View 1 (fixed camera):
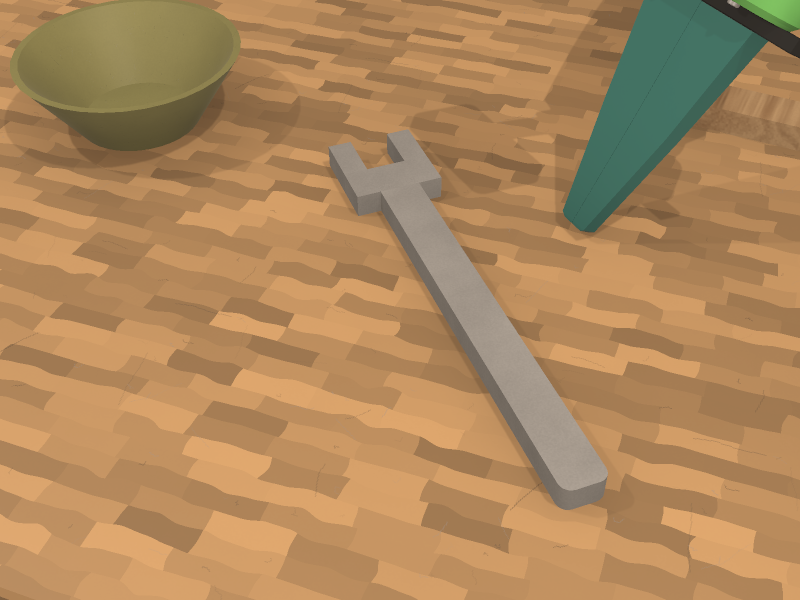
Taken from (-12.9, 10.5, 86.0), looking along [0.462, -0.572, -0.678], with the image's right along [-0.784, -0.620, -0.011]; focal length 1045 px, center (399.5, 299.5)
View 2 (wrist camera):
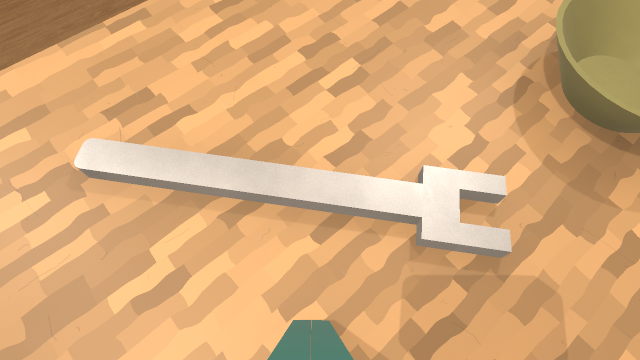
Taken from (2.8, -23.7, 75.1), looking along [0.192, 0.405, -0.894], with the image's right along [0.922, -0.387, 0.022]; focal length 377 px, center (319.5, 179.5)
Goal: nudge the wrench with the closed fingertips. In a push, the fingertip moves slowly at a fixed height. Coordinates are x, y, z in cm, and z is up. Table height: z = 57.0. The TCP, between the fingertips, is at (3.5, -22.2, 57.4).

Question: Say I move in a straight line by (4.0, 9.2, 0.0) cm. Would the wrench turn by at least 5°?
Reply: Yes
